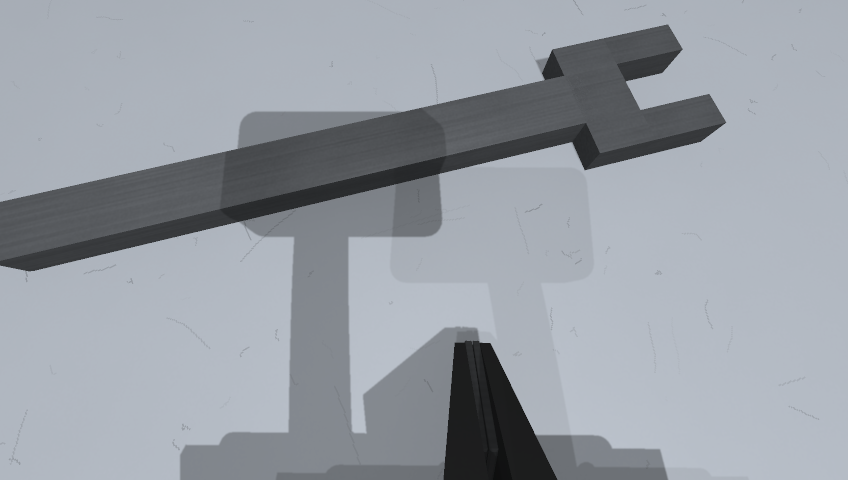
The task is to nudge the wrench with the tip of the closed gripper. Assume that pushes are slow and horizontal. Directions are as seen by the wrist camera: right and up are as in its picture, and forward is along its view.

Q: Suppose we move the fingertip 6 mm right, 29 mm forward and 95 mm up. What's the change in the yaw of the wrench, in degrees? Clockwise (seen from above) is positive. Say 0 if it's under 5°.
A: -20
